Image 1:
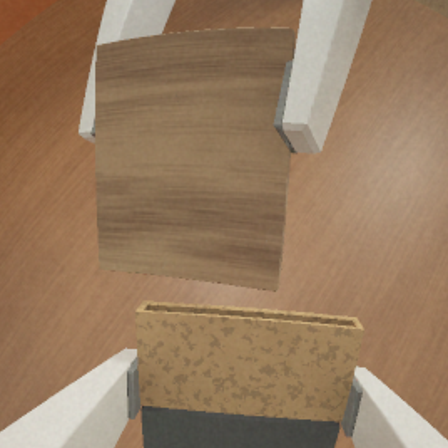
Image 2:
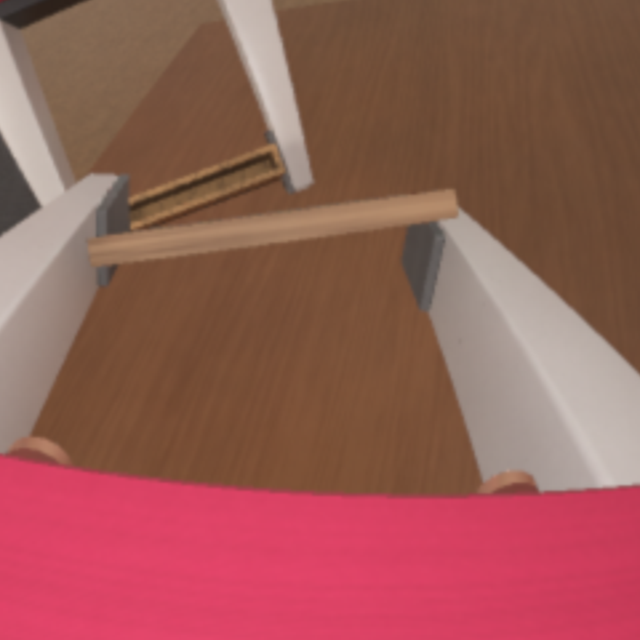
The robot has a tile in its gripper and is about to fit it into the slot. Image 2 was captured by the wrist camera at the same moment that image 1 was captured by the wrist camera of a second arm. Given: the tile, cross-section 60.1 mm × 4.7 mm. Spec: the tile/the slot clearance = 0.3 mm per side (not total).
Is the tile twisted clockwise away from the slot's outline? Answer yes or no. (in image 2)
Yes
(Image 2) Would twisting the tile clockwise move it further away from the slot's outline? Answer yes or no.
Yes
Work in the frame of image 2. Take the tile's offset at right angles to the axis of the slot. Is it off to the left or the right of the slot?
right
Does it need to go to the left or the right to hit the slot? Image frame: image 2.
left
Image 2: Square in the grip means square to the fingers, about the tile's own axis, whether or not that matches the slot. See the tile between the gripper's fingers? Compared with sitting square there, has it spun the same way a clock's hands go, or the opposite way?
It has spun the opposite way to a clock's hands, by 12°.
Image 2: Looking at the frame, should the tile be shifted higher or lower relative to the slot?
Higher
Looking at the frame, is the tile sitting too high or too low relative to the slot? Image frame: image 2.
Too low
